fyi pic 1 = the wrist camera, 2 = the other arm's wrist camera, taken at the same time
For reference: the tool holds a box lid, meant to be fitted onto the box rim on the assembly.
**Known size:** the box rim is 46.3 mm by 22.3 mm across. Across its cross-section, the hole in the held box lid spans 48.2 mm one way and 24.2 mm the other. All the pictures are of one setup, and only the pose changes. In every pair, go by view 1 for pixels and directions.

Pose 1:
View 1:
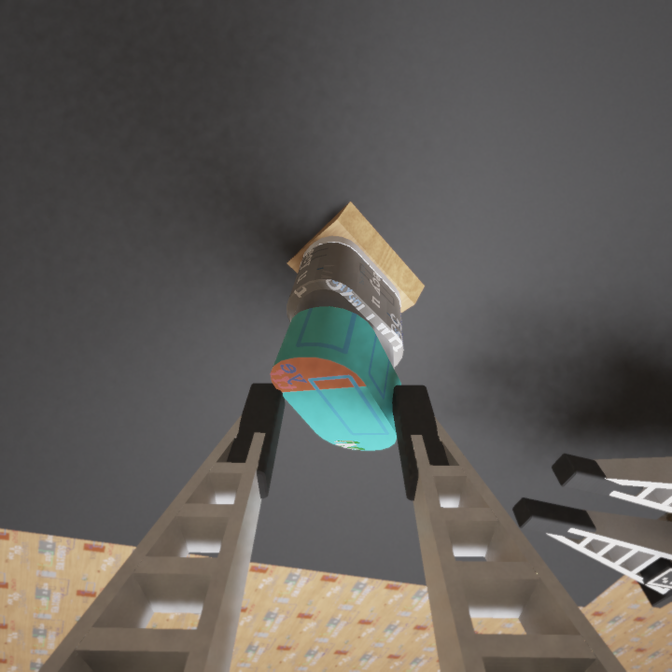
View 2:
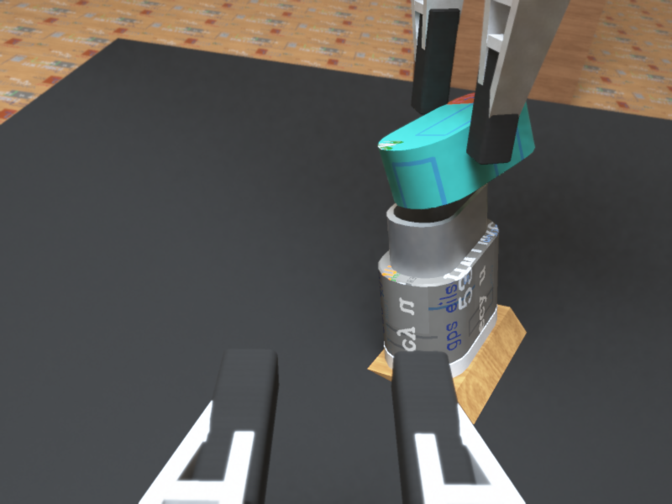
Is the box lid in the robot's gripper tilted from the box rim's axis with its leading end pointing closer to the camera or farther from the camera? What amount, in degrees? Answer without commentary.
closer, 11°

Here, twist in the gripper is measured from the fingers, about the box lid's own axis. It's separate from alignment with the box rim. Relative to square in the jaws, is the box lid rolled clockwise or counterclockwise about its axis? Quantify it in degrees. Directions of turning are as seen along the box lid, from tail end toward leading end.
counterclockwise, 25°

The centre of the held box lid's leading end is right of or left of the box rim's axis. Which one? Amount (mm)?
right, 2 mm

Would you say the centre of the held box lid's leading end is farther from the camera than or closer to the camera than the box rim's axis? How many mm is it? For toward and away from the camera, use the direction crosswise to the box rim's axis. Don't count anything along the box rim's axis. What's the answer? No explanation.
closer, 8 mm

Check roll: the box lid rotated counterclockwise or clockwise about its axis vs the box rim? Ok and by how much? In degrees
clockwise, 20°
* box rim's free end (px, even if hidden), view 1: (342, 363)
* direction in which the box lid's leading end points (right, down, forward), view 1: [0.21, -0.74, 0.64]
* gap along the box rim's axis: 7 mm

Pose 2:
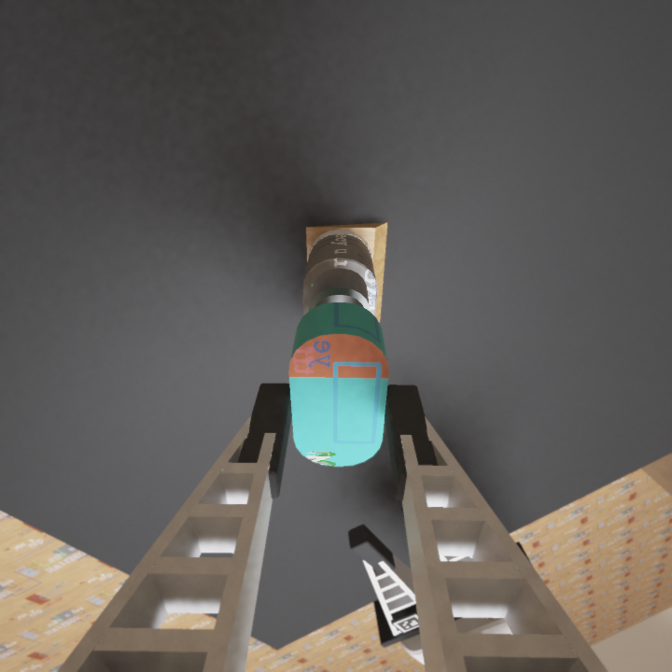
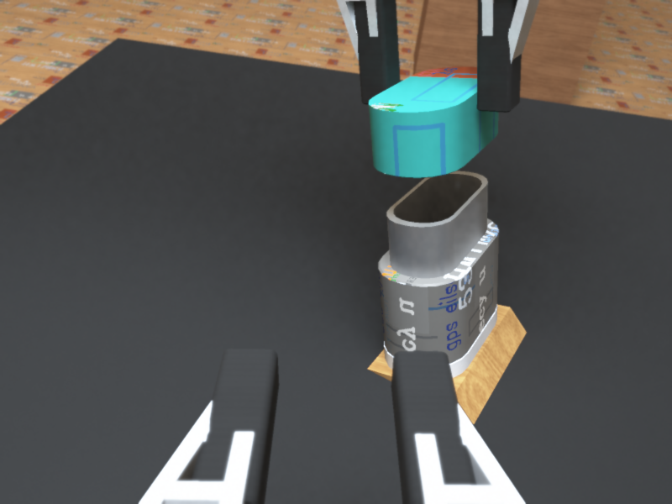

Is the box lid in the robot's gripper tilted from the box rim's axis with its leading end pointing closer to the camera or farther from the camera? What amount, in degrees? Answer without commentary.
0°

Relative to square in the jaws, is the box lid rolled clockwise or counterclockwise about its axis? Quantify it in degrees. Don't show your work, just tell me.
0°

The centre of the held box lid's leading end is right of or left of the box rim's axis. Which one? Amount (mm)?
0 mm

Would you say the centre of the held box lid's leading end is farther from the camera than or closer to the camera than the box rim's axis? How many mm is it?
0 mm

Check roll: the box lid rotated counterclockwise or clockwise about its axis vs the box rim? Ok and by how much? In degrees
0°
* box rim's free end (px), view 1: (339, 343)
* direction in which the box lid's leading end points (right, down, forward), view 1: [0.01, -0.52, 0.85]
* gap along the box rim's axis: 17 mm

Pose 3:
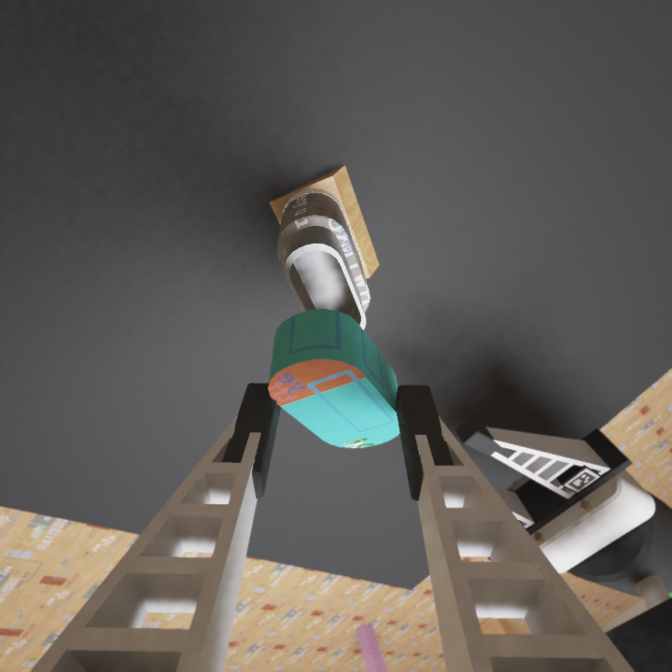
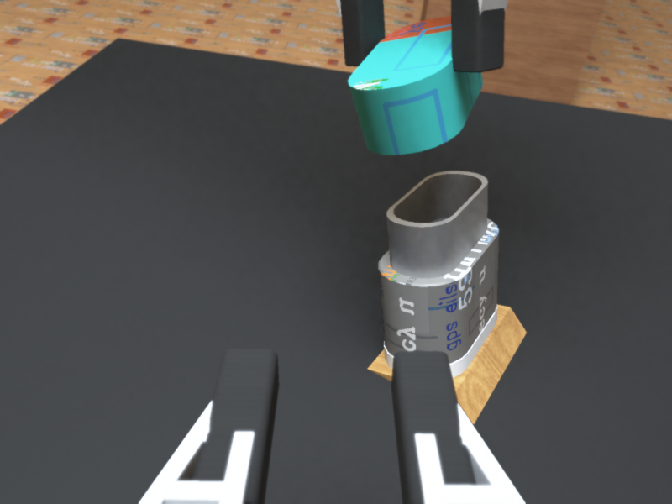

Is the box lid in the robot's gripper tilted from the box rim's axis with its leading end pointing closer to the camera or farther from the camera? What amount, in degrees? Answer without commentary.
closer, 11°

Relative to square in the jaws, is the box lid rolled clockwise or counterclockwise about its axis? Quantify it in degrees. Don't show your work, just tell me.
counterclockwise, 29°

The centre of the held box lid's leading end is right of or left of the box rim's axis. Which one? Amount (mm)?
right, 2 mm

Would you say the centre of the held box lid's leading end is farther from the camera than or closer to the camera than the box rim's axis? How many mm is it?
farther, 7 mm

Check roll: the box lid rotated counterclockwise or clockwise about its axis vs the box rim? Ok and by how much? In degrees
counterclockwise, 9°
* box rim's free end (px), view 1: (327, 298)
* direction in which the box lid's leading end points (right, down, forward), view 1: [-0.03, -0.73, 0.68]
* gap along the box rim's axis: 30 mm

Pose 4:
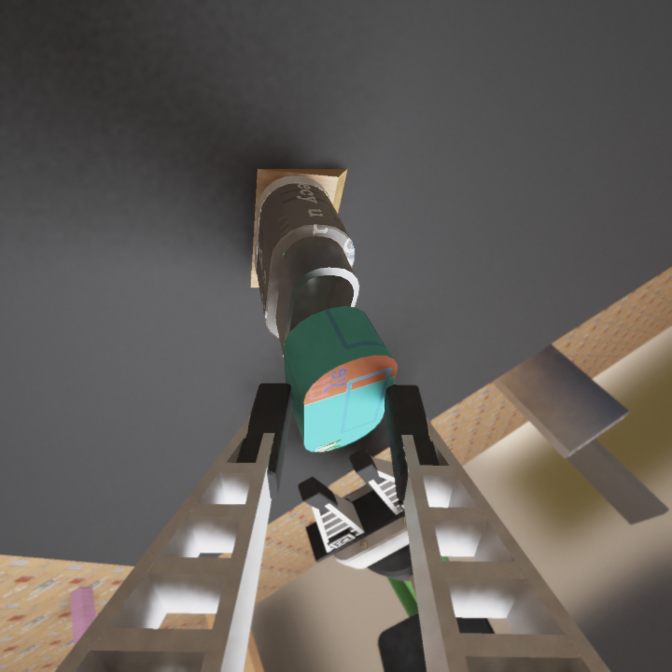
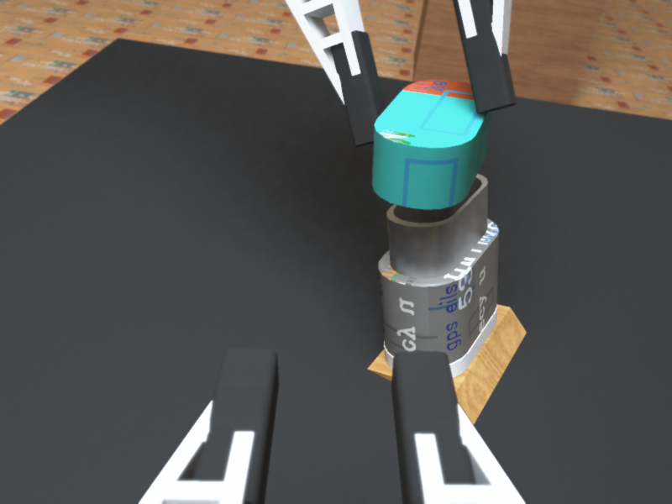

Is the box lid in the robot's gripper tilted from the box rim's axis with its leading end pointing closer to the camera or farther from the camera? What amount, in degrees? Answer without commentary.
closer, 6°

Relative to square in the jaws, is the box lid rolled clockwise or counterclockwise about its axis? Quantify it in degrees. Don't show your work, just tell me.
clockwise, 4°

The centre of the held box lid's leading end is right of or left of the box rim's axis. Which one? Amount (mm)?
left, 2 mm

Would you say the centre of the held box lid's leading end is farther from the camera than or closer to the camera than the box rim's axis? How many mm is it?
farther, 6 mm

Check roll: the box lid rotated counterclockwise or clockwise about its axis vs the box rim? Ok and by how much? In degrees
counterclockwise, 10°
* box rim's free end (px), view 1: (319, 323)
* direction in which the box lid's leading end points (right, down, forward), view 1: [-0.38, -0.72, 0.58]
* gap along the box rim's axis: 12 mm

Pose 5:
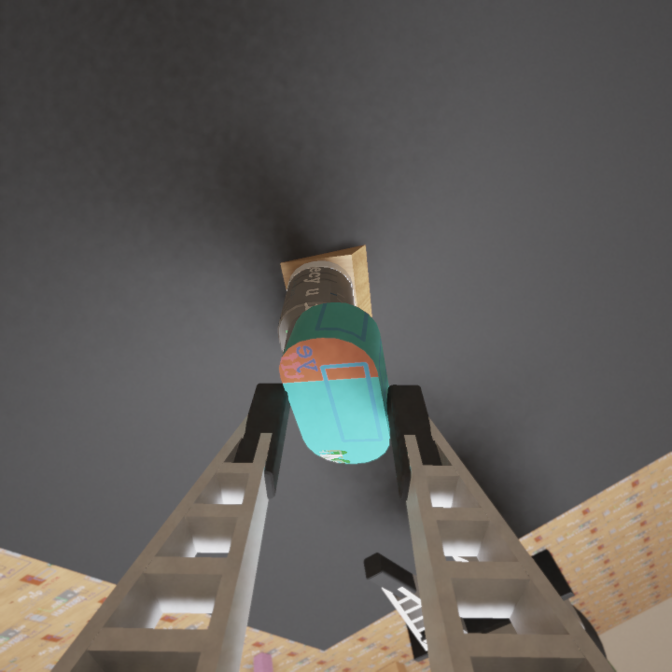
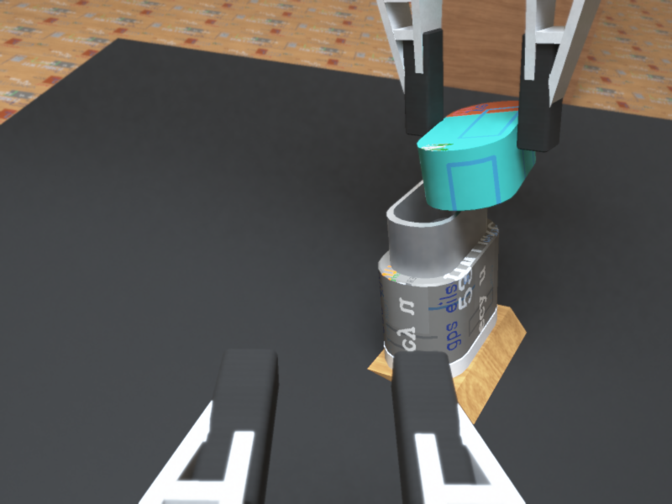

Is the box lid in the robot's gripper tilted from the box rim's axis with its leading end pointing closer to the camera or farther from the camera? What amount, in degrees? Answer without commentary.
closer, 1°

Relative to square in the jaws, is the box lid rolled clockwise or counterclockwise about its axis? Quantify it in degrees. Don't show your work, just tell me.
counterclockwise, 12°

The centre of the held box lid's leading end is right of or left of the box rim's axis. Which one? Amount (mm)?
right, 9 mm

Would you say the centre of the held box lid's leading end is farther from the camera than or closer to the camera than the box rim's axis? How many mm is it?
closer, 13 mm

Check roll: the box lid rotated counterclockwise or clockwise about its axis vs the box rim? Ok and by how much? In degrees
counterclockwise, 4°
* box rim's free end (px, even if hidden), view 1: (319, 391)
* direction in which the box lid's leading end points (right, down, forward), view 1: [0.13, -0.57, 0.81]
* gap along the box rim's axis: 3 mm
